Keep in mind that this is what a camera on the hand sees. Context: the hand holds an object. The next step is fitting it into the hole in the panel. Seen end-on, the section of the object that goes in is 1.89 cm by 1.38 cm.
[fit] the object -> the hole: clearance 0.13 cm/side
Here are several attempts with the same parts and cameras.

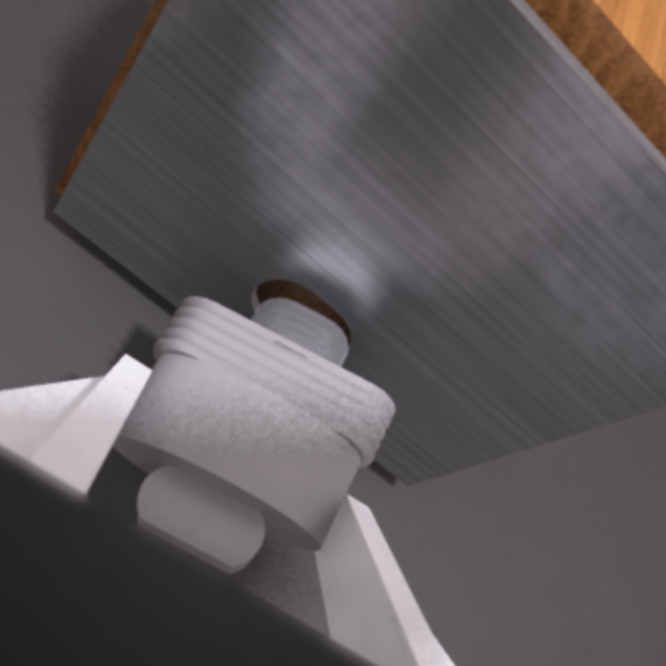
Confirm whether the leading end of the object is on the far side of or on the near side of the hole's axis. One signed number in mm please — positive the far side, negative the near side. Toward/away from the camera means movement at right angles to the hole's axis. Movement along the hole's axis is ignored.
-3.1
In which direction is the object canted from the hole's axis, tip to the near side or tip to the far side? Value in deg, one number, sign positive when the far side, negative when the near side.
-5

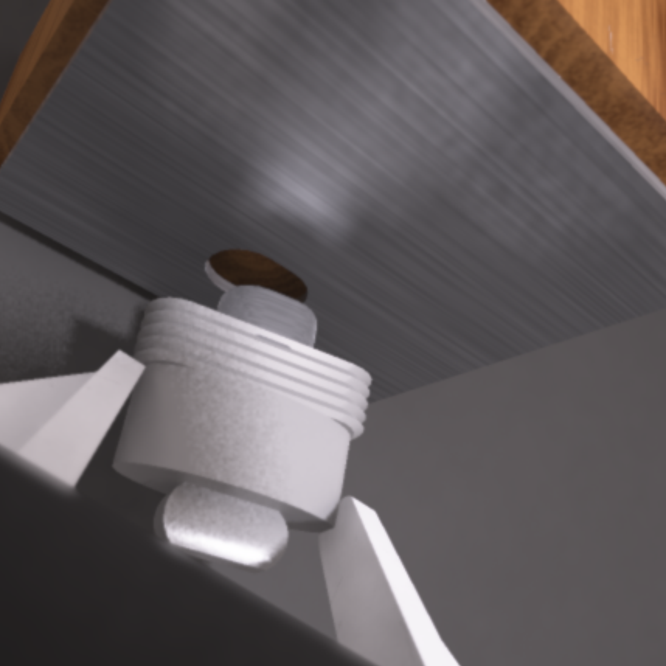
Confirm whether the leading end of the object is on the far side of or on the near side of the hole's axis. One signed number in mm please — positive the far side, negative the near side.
-5.3
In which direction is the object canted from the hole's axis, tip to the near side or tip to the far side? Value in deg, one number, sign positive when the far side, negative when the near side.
0

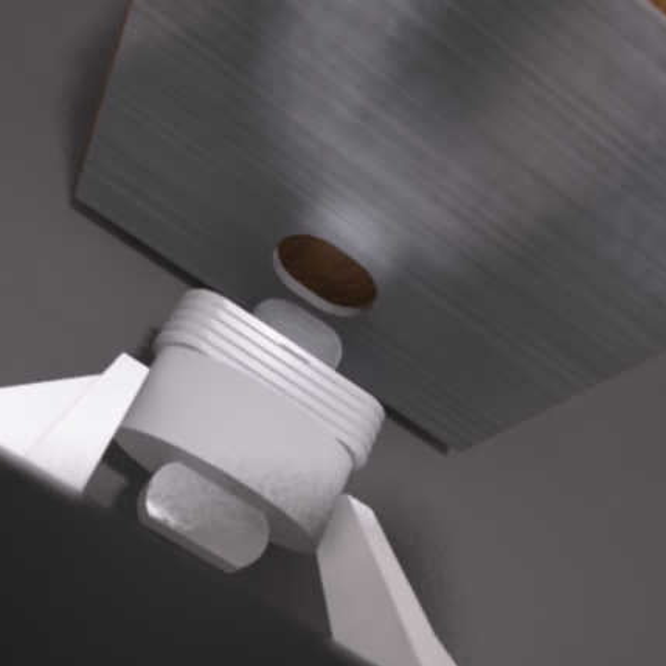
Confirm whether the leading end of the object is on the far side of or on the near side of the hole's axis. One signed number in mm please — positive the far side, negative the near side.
6.2
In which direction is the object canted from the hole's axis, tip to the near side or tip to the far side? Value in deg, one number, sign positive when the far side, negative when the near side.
0

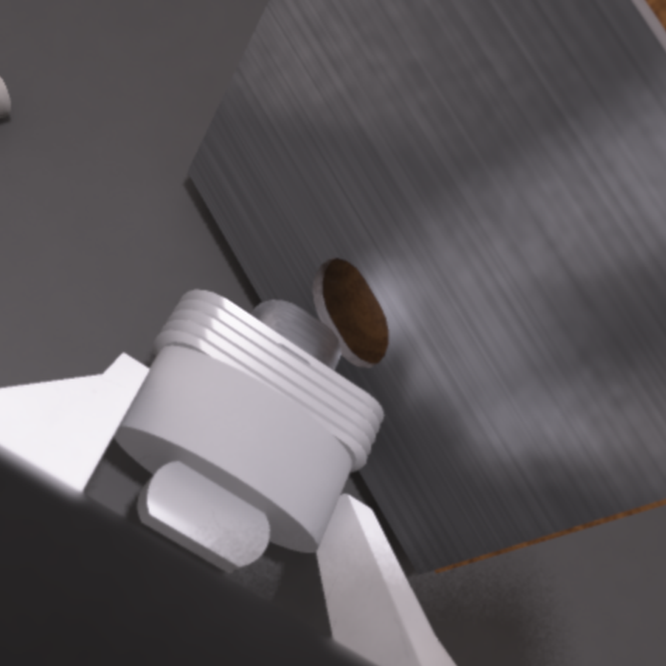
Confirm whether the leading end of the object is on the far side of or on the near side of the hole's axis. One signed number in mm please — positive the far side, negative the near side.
8.0
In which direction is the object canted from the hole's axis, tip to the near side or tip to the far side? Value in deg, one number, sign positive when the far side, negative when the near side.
10

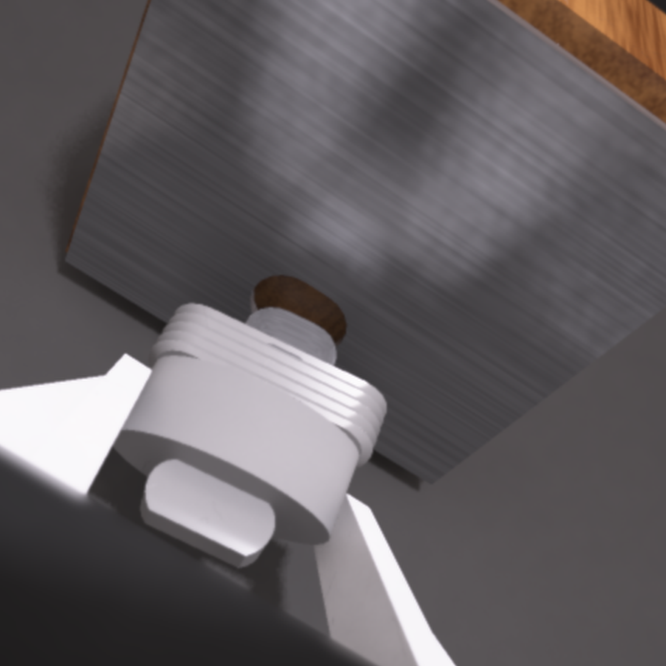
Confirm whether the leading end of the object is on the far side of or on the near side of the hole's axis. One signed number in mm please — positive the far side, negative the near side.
-4.0
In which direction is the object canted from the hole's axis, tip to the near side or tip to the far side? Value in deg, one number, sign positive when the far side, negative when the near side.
-5

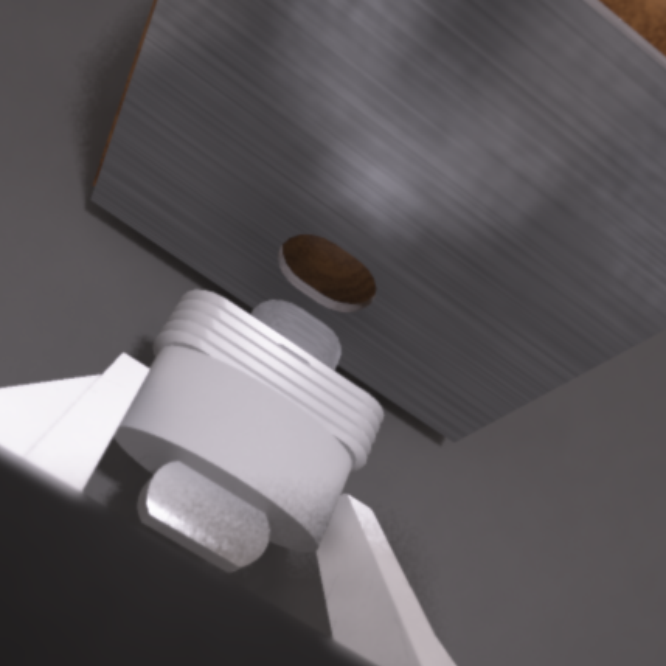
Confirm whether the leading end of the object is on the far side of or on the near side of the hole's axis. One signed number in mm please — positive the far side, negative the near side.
0.0
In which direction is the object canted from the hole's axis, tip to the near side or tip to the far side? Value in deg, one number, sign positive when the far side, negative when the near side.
0

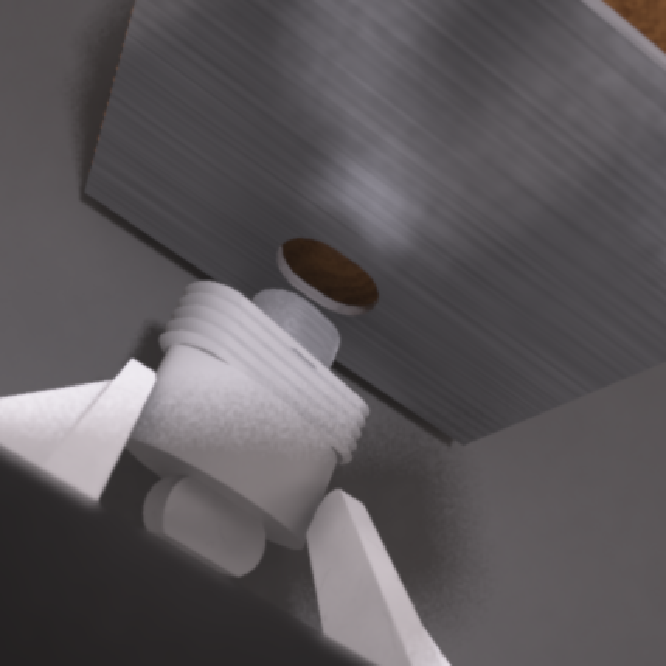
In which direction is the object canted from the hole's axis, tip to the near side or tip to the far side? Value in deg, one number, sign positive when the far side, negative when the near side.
-4

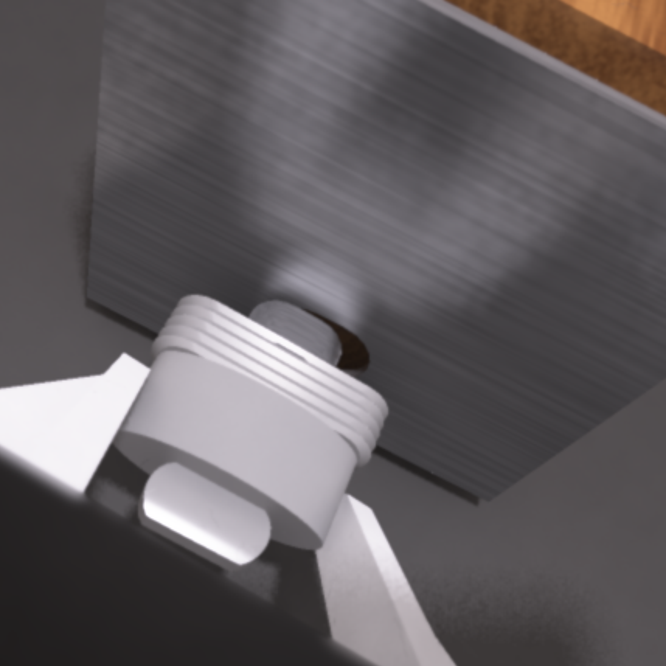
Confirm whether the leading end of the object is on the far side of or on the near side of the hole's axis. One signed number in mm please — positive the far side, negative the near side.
-2.4
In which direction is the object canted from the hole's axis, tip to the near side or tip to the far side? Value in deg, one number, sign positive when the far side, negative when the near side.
0
